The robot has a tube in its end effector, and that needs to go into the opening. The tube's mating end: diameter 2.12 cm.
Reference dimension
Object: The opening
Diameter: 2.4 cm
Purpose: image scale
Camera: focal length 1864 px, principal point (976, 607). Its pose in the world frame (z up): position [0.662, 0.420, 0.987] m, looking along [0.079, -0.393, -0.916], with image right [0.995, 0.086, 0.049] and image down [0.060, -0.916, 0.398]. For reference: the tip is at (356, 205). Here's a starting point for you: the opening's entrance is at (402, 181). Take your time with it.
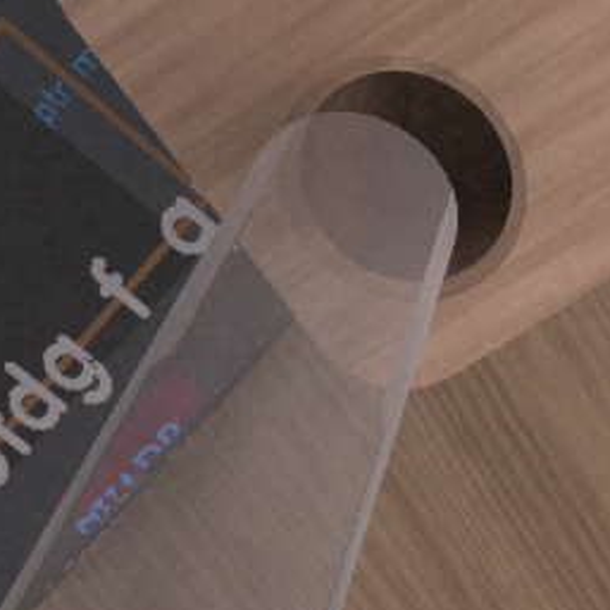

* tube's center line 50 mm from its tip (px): (257, 434)
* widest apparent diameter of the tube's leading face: 192 px
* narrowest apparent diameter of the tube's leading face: 161 px
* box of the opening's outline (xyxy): [294, 73, 509, 285]
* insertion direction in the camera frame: [-0.05, -0.40, 0.92]
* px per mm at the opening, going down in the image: 8.9
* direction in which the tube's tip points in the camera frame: [-0.10, -0.57, 0.82]
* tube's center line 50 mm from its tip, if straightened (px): (200, 326)
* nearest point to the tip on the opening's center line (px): (372, 206)

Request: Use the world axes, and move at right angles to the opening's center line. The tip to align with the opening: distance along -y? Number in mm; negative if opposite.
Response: 0.0

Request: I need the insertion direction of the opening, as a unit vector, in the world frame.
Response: [0.00, 0.00, -1.00]

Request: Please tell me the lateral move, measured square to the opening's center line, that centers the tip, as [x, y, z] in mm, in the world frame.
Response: [1.6, 0.0, 0.0]

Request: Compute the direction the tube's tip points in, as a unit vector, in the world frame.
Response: [-0.07, 0.19, -0.98]

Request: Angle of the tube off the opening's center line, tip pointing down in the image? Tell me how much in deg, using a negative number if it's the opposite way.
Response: -11
